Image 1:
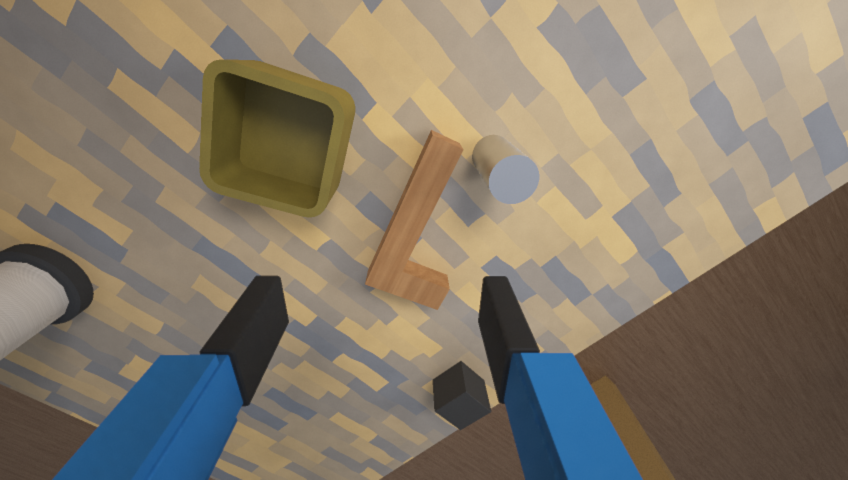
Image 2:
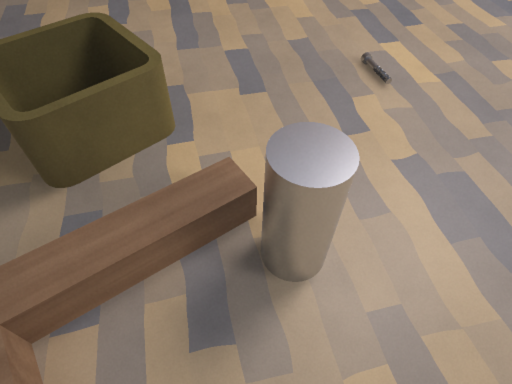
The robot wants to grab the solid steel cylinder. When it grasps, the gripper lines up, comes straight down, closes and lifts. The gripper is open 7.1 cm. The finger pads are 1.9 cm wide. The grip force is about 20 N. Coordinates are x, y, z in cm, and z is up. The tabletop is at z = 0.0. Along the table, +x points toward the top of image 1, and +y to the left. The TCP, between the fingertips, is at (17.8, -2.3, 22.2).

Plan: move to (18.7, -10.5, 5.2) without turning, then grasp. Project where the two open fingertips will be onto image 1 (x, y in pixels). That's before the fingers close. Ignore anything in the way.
(457, 159) and (546, 160)

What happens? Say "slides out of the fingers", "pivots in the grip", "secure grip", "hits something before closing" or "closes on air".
secure grip
